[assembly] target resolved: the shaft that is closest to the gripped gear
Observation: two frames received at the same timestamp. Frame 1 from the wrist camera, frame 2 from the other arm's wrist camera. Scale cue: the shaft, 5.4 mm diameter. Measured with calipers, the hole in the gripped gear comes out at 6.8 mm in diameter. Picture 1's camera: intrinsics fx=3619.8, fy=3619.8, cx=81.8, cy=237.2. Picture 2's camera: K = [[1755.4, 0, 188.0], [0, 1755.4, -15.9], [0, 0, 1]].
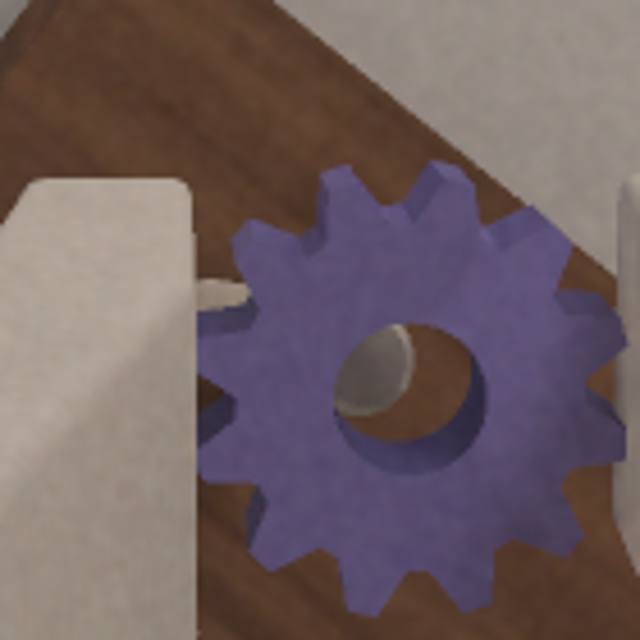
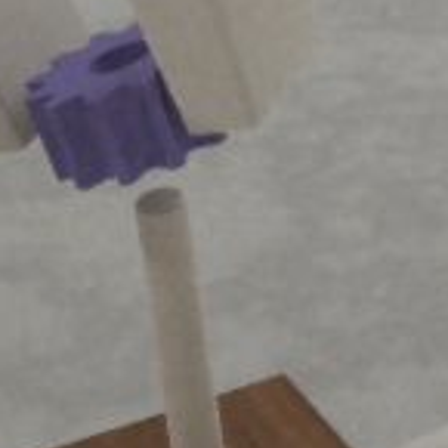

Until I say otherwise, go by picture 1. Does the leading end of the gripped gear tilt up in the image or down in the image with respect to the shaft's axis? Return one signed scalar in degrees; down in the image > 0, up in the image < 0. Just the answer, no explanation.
-8
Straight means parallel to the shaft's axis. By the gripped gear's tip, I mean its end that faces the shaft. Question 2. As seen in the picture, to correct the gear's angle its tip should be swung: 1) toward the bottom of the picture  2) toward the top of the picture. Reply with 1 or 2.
1
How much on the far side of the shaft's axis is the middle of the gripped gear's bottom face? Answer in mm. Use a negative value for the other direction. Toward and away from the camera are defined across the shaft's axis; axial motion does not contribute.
0.0
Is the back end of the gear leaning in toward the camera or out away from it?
toward
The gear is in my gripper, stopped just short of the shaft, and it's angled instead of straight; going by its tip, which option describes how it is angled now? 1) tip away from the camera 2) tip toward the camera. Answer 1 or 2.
1
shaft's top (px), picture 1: (363, 361)
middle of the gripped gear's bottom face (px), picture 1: (397, 369)
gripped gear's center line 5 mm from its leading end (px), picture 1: (404, 386)
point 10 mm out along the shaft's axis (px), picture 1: (419, 374)
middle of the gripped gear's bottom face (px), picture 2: (151, 137)
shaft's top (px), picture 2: (160, 197)
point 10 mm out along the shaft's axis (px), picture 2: (146, 103)
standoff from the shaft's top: 6.4 mm
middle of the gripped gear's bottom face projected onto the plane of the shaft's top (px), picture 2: (160, 197)
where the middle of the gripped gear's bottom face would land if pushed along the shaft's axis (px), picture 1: (362, 361)
